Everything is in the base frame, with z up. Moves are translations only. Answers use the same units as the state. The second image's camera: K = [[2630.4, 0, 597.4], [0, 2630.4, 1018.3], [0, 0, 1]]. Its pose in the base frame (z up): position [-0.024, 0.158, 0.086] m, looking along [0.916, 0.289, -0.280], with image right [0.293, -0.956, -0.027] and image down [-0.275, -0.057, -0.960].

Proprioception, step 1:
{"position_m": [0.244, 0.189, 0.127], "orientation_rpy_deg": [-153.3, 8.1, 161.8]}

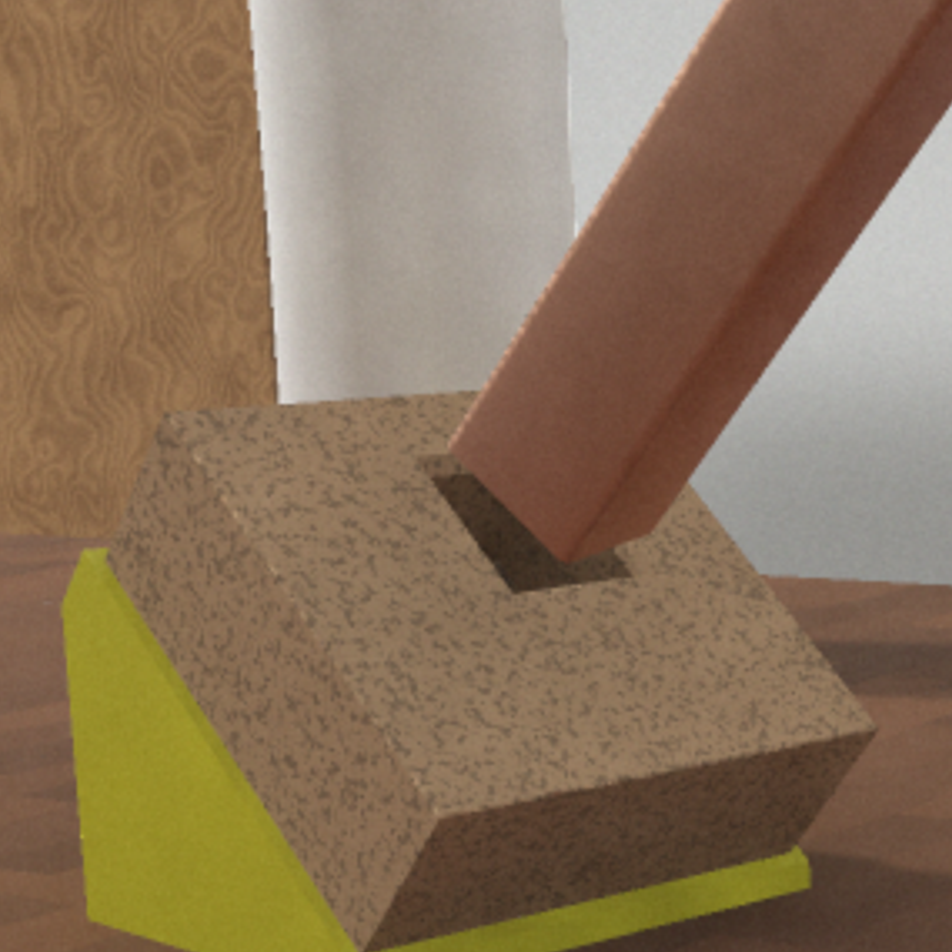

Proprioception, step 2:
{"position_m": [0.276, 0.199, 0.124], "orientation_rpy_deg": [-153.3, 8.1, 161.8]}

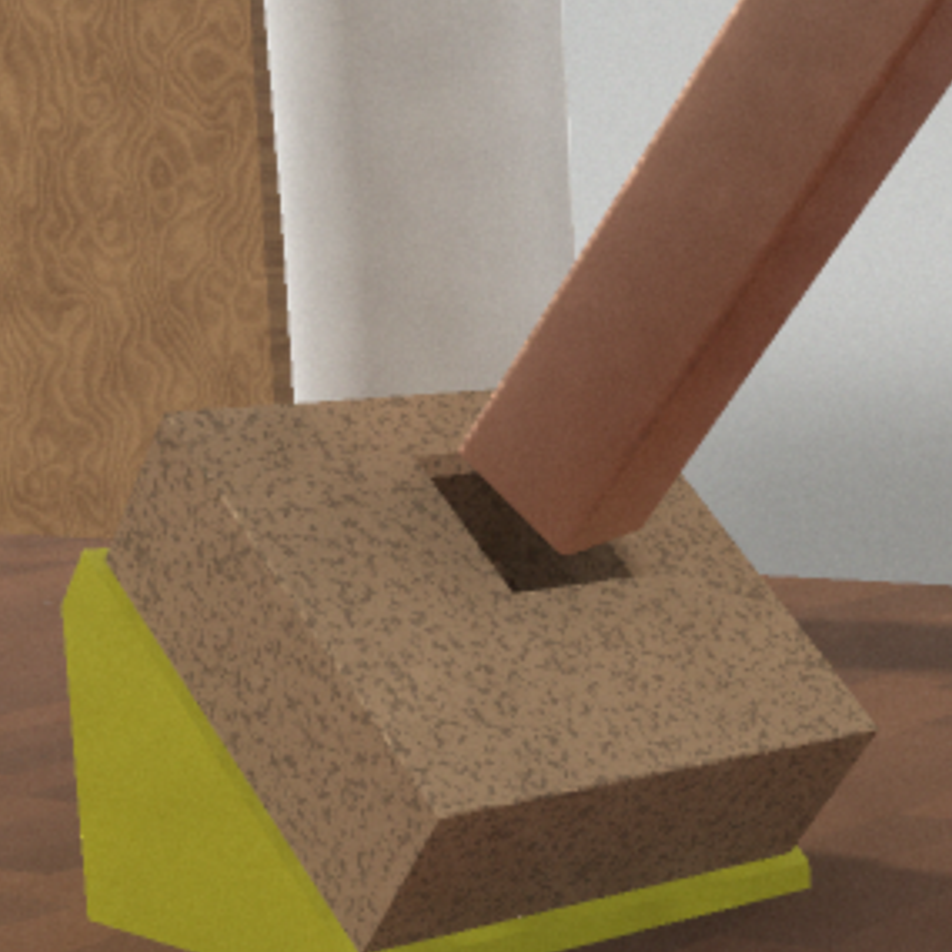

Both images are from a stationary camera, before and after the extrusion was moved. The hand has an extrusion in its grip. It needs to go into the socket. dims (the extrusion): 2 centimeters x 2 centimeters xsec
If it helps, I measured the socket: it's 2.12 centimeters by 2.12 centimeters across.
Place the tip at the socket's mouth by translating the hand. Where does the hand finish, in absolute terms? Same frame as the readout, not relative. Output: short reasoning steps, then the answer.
Now at [0.276, 0.199, 0.124]
Move by [0.007, 0.004, -0.004]
x: 0.276 + 0.007 = 0.283
y: 0.199 + 0.004 = 0.203
z: 0.124 - 0.004 = 0.120
=> [0.283, 0.203, 0.120]
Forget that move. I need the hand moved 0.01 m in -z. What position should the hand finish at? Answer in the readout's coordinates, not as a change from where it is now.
[0.276, 0.199, 0.114]
